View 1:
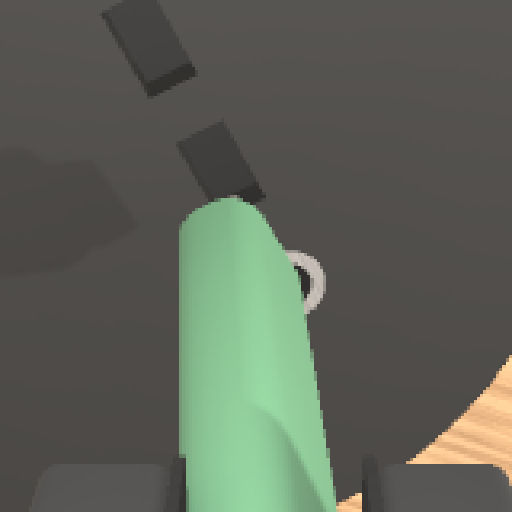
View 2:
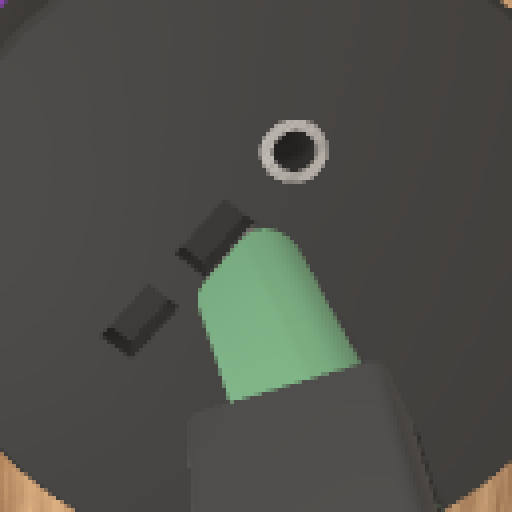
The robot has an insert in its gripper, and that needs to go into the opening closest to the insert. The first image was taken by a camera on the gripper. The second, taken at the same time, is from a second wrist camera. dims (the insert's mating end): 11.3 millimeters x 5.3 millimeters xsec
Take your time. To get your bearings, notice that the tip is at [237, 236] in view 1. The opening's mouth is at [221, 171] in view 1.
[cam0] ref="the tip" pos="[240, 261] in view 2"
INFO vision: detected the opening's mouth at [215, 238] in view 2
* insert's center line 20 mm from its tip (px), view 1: [246, 332]
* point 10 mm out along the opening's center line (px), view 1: [229, 204]
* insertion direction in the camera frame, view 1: [-0.14, -0.38, 0.91]
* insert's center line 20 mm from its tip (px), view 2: [272, 332]
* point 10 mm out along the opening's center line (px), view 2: [221, 266]
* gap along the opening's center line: 12.2 mm
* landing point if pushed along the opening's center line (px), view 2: [231, 226]
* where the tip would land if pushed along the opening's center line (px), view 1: [227, 193]
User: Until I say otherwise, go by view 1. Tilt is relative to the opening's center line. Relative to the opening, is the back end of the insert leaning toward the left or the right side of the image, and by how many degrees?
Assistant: Toward the left side, 4 degrees
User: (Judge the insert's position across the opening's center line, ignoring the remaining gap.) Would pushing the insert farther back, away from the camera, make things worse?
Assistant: Yes
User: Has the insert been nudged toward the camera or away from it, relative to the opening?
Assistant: Away from it
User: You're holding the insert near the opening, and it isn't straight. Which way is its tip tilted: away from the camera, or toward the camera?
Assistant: toward
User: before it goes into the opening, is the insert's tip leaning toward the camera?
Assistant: yes
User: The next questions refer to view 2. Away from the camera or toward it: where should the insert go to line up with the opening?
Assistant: Away from it
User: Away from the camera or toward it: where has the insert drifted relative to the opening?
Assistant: Toward it
